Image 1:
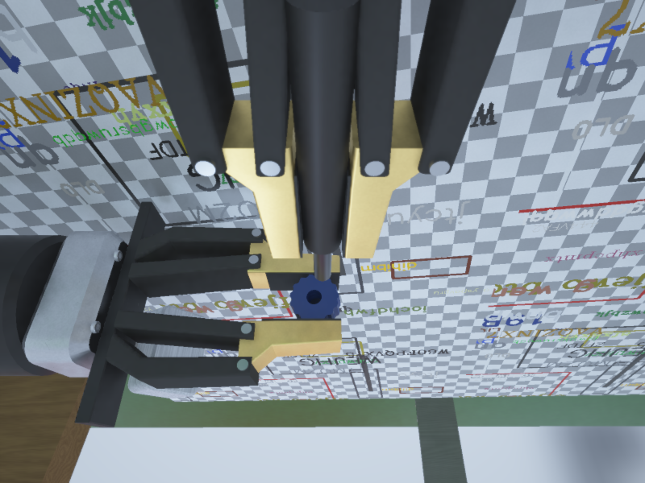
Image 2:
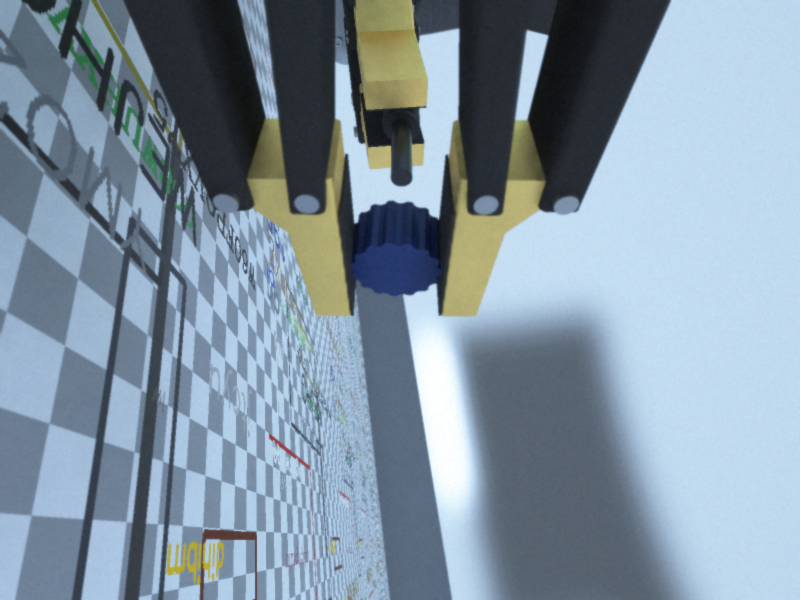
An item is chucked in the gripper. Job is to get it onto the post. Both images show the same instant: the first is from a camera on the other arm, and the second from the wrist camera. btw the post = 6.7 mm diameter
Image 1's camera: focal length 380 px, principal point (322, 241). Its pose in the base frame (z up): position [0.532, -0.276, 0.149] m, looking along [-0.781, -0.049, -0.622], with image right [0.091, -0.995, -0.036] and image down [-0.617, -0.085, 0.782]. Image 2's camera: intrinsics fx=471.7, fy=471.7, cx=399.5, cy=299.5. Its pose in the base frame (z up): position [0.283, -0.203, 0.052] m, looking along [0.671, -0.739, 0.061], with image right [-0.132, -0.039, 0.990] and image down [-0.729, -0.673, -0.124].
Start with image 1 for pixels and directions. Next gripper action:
Swing the item's tail end 6 degrees to the left and 2 degrees toward the viewer, pivoting on its leading end. Move the item 3.8 mm to the right and 1.2 mm toward the viewer. Then guide it straight on.
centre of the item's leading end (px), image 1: (314, 297)
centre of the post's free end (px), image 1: (322, 273)
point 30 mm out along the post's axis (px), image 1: (322, 301)
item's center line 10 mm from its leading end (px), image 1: (316, 304)
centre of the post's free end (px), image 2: (401, 177)
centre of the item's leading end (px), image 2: (397, 230)
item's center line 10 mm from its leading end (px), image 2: (396, 261)
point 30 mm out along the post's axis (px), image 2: (402, 250)
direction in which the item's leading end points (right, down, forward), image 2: [0.04, -0.85, 0.53]
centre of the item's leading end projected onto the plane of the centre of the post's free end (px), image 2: (398, 167)
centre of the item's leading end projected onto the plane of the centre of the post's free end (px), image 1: (312, 270)
